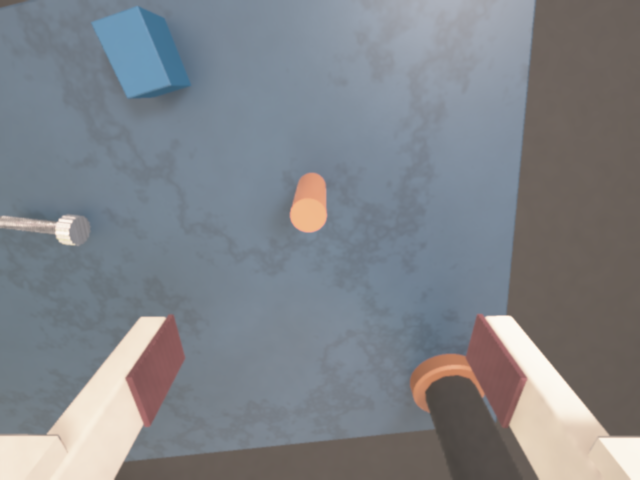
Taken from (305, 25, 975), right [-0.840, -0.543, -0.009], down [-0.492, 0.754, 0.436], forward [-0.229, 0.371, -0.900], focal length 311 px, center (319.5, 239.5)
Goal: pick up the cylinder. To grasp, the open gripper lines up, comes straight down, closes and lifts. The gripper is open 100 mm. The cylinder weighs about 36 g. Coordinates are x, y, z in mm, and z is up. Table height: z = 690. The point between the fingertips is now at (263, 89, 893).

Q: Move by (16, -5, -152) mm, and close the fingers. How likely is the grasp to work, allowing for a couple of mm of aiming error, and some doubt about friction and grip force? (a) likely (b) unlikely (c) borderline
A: b
